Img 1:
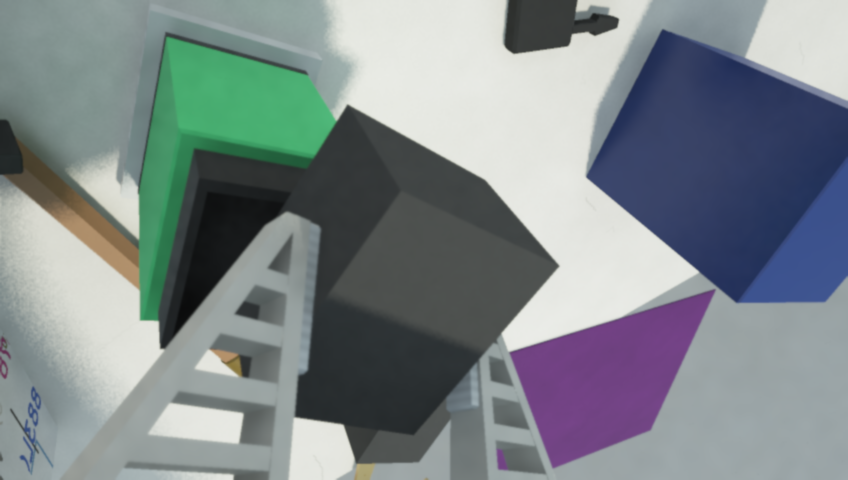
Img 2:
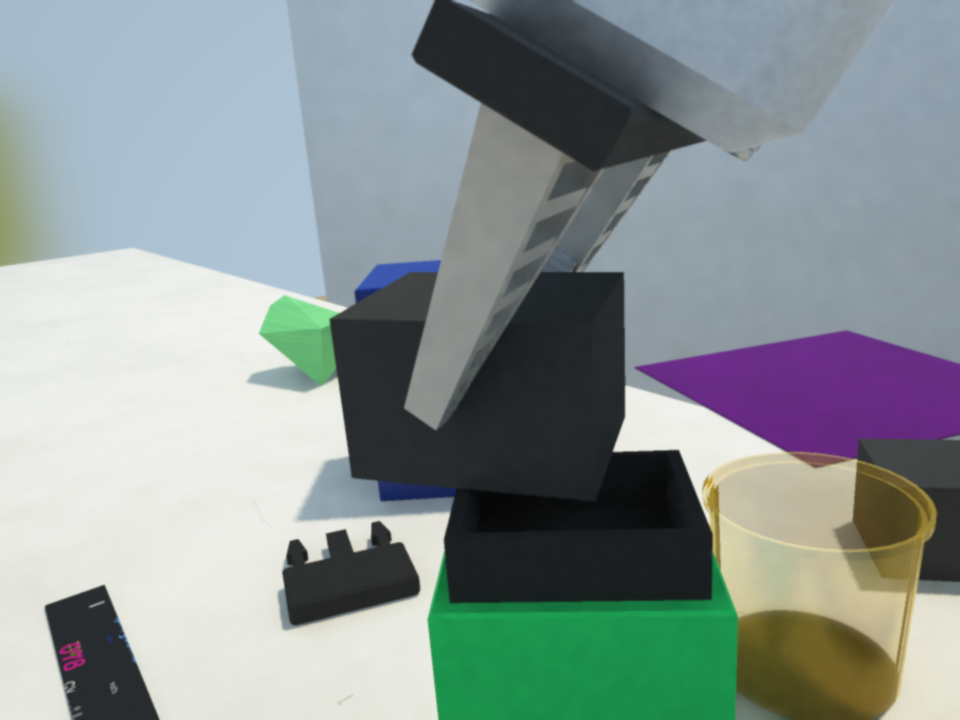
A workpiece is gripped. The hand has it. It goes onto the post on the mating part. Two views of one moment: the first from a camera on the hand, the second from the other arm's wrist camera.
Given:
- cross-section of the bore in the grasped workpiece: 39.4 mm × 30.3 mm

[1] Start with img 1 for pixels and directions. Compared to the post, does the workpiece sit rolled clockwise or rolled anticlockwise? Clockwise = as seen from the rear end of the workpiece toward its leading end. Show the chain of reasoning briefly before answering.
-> Across its leading end, its midline runs from (306, 310) to (422, 144)
Matched to the post, that would run from (328, 314) to (400, 135)
So it's rolled about 13° clockwise
So: clockwise

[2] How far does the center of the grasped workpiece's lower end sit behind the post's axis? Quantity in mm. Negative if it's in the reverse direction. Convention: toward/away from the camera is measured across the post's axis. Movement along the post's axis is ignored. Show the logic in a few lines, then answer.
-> Img 1: leading end at (361, 232), post at (260, 277)
Img 2: leading end at (496, 446), post at (572, 490)
Let g be the gap along the axis, d the offset away from img 1's camera, and s the offset to the right in img 1
s ≈ 21.1 mm
In img 1 it looks -3.5 mm out along the axis: 0.64 g + 0.76 d - 0.11 s = -3.5
In img 2 it looks -13.7 mm across the axis (right is positive): 0.83 d - 0.56 s = -13.7
Solving: g = 0.9 mm, d = -2.3 mm
So: -2.3

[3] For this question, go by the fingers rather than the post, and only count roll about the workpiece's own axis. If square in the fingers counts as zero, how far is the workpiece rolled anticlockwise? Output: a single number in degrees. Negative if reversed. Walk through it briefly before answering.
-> Across its leading end, its midline runs from (306, 310) to (422, 144)
Square in the fingers, that would run from (302, 309) to (426, 146)
So it's rolled about 3° anticlockwise
So: 3

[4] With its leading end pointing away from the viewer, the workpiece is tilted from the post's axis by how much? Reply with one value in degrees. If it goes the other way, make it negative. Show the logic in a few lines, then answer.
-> If it were straight, the workpiece would be seen about 39° from end-on
It's seen about 38° from end-on
Its rear end leans 39 - 38 = 1° toward the viewer, so its leading end points away from the viewer
So: 1

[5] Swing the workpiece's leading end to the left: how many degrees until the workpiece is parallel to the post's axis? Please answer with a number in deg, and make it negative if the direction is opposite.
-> 2
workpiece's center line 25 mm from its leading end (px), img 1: (400, 318)
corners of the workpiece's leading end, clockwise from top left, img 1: (346, 102), (484, 178), (371, 328), (230, 289)
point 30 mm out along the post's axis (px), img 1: (291, 396)
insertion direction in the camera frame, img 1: [-0.38, -0.57, 0.73]
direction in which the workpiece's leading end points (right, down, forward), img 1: [-0.34, -0.57, 0.75]
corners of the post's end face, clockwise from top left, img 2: (464, 456), (679, 449), (712, 533), (443, 539)
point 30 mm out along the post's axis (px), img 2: (565, 311)
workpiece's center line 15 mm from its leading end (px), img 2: (491, 370)
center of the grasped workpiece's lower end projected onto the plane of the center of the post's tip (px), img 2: (497, 451)
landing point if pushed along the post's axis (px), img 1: (359, 229)
